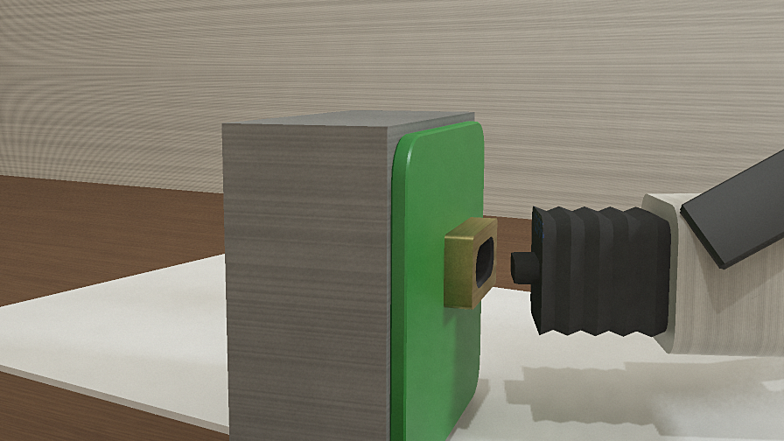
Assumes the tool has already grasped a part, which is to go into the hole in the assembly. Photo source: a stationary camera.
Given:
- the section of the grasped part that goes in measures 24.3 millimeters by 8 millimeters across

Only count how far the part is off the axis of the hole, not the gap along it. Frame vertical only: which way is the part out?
Toward the bottom

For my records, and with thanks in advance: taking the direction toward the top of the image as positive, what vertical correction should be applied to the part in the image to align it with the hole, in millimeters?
+1 mm

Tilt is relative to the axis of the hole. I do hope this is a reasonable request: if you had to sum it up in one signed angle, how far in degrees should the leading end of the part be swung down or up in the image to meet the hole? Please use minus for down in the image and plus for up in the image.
+3°

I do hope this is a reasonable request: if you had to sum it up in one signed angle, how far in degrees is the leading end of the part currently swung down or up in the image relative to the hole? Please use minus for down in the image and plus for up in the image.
-3°

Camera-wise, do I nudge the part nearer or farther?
nearer

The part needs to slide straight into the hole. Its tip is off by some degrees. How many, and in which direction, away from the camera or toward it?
13 degrees, toward the camera.

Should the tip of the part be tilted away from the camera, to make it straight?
Yes

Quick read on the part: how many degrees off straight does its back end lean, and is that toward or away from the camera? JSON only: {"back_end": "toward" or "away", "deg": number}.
{"back_end": "away", "deg": 13}
